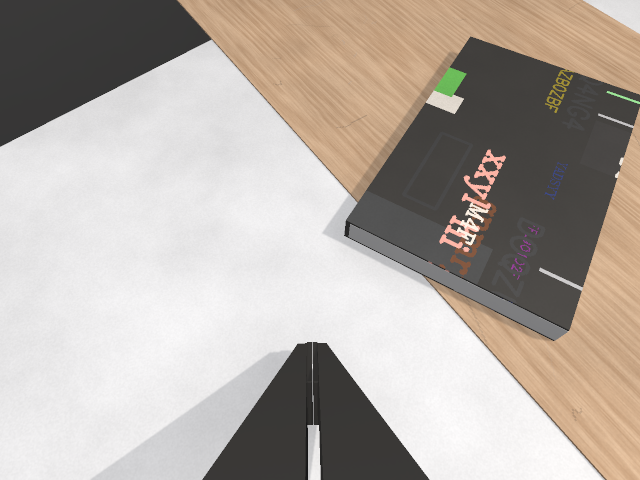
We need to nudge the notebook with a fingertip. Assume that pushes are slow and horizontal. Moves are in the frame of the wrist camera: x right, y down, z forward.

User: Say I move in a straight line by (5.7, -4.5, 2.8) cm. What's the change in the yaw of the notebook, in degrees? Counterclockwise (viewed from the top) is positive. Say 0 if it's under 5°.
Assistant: 0

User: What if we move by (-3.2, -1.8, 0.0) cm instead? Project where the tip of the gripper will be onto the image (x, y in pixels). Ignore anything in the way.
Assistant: (221, 310)

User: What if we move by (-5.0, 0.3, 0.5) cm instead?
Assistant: (175, 366)

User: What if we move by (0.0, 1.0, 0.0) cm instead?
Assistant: (312, 390)

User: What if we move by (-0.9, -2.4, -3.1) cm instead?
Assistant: (277, 306)
